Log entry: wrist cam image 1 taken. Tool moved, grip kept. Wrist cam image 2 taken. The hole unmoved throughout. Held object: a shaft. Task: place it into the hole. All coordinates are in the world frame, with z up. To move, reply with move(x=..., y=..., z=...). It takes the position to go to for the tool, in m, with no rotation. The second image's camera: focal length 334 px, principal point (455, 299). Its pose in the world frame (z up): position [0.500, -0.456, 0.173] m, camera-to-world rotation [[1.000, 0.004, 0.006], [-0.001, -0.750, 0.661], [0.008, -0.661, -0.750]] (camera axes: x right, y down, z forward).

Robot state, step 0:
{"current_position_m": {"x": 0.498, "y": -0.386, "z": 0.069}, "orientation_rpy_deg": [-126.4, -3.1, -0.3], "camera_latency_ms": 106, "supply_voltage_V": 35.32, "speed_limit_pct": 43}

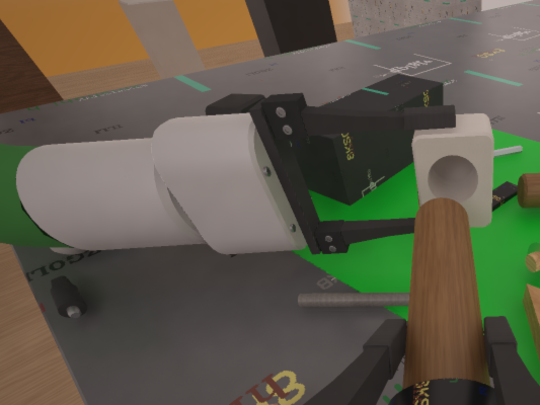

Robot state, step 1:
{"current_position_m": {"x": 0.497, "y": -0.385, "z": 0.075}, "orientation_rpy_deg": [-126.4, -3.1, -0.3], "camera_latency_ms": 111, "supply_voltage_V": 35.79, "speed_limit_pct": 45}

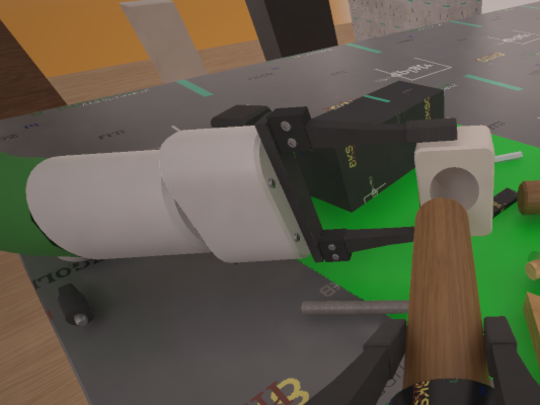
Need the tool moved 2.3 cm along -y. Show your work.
Now at {"x": 0.497, "y": -0.385, "z": 0.075}
Move by {"x": 0.000, "y": -0.023, "z": 0.000}
x: 0.497 + 0.000 = 0.497
y: -0.385 - 0.023 = -0.408
z: 0.075 + 0.000 = 0.075
Answer: move(x=0.497, y=-0.408, z=0.075)
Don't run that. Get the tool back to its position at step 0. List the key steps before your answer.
Now at {"x": 0.497, "y": -0.385, "z": 0.075}
Move by {"x": 0.001, "y": -0.001, "z": -0.006}
x: 0.497 + 0.001 = 0.498
y: -0.385 - 0.001 = -0.386
z: 0.075 - 0.006 = 0.069
Answer: move(x=0.498, y=-0.386, z=0.069)
